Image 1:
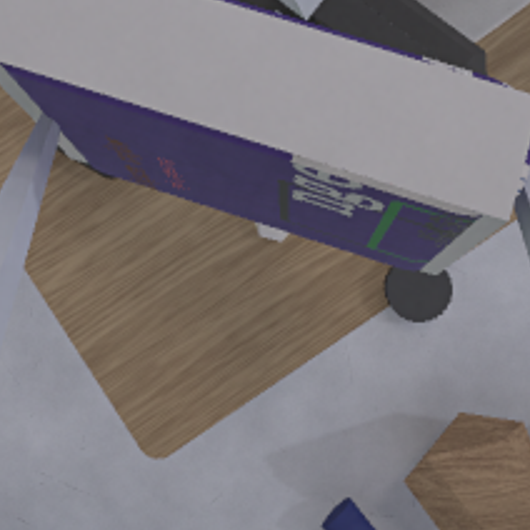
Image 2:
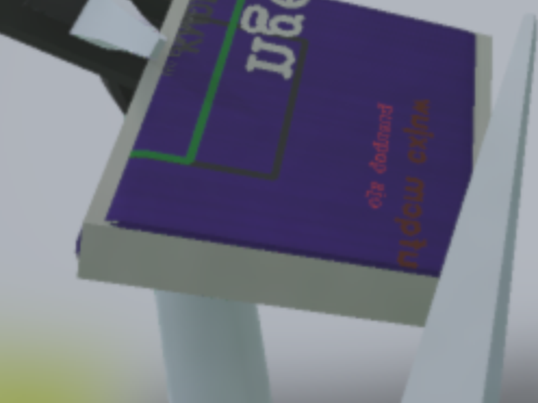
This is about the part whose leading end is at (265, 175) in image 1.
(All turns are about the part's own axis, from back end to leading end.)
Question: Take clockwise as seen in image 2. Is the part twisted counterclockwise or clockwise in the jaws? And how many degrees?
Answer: 19° counterclockwise
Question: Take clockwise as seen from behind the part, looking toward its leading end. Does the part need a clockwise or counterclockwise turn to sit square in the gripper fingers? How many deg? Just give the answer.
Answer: 19° counterclockwise
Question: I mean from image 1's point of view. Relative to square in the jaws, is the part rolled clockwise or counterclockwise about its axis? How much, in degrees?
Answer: 19° clockwise
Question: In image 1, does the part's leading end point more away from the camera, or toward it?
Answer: Away
